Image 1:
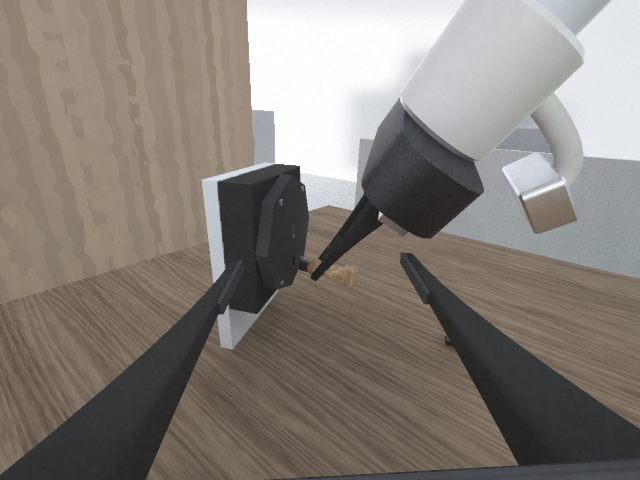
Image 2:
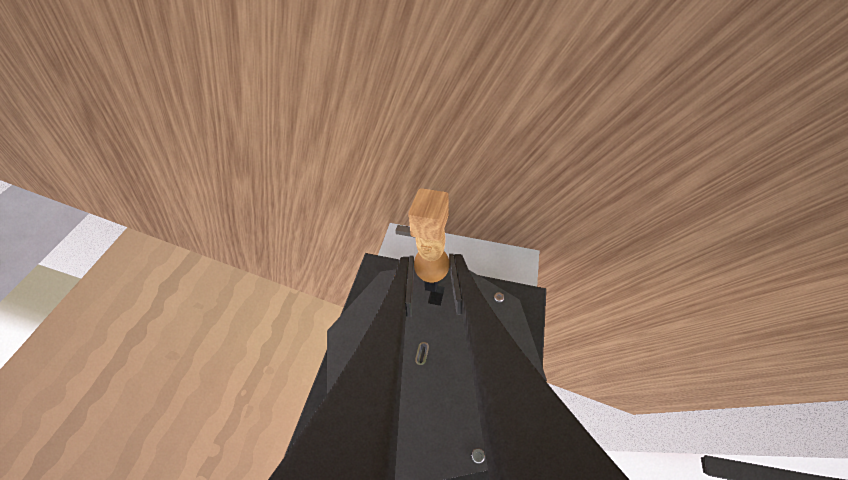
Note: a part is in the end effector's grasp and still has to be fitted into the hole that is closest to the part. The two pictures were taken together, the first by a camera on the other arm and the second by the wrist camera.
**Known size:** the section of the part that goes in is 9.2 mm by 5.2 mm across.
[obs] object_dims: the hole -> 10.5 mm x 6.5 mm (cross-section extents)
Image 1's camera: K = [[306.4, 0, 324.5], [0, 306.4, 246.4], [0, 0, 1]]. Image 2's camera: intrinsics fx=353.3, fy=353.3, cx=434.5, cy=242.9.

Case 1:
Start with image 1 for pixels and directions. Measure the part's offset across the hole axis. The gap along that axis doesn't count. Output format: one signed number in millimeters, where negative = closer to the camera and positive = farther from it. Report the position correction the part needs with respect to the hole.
-3
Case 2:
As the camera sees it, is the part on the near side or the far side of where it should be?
the far side
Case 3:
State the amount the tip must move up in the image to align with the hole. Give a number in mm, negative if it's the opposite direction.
1
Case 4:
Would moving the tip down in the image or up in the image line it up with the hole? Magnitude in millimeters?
up, 1 mm
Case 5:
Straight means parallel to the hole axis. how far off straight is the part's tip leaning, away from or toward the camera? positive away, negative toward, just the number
-6°
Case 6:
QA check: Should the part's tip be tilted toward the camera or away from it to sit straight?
The tip should be tilted 6° away from the camera.
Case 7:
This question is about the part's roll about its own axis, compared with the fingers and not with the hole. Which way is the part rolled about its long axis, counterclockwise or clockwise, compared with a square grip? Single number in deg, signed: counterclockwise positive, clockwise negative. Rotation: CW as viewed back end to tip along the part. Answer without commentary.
-17
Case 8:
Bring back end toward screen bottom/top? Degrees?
Toward screen top, 4°
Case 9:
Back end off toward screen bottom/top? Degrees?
Toward screen bottom, 4°
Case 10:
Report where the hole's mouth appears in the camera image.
[293, 262]
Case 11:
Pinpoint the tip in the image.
[300, 264]
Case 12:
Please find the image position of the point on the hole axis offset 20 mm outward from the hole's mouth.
[314, 265]
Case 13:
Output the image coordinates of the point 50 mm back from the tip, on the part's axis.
[353, 276]
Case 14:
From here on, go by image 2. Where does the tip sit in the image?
[432, 284]
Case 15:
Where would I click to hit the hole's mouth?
[436, 294]
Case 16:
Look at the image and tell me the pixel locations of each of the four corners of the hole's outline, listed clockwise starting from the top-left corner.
[432, 284], [444, 287], [440, 305], [427, 303]
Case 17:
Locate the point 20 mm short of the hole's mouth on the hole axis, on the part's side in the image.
[436, 275]
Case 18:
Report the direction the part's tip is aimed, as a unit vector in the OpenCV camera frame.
[0.02, 0.66, 0.75]
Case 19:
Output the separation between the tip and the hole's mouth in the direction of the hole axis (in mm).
5 mm
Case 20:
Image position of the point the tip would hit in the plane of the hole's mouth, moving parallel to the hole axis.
[432, 289]
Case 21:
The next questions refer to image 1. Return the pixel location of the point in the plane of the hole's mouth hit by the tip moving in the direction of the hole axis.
[294, 263]
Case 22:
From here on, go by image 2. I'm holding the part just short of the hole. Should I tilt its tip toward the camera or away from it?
Away from the camera.
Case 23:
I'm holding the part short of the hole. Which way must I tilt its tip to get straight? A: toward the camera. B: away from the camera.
B
